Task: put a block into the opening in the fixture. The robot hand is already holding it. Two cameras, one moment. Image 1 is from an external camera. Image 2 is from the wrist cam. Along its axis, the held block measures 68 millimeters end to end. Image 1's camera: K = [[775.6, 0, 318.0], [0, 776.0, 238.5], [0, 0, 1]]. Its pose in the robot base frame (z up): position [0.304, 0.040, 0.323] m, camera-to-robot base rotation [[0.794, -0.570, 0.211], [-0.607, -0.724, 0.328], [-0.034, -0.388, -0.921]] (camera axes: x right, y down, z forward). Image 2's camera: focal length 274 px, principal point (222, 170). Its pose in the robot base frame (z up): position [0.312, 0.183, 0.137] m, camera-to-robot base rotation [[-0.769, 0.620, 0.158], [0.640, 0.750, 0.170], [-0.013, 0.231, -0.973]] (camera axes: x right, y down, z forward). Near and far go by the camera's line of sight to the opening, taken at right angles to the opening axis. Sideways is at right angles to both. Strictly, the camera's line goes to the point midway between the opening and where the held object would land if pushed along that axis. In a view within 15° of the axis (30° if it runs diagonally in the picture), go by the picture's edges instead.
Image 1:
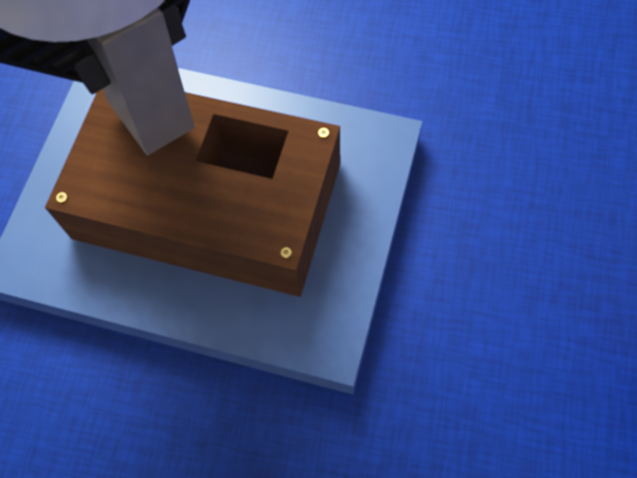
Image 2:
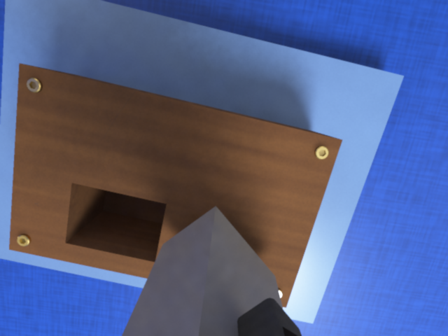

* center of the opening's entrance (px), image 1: (242, 145)
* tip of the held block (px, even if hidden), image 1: (151, 115)
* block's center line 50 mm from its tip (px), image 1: (121, 33)
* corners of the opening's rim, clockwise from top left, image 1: (213, 113), (288, 130), (272, 179), (195, 161)
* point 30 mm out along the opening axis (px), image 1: (232, 105)
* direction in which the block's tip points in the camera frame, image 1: [0.01, 0.43, 0.90]
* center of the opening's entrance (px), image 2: (114, 223)
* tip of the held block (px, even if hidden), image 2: (219, 258)
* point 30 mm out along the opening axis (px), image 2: (66, 275)
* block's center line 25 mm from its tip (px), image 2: (215, 318)
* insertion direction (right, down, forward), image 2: [0.01, -0.23, 0.97]
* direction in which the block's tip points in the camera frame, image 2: [0.03, -0.27, 0.96]
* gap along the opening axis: 6.8 mm
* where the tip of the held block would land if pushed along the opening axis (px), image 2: (220, 248)
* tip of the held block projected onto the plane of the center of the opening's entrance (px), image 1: (155, 124)
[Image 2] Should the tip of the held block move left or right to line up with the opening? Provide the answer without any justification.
left
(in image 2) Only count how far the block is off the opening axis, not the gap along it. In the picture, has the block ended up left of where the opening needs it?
No
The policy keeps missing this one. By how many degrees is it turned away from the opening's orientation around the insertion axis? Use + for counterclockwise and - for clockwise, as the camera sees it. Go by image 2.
-39°
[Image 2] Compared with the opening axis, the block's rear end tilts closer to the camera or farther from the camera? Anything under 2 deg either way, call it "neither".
farther
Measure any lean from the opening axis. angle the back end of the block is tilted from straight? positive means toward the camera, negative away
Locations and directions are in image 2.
-3°
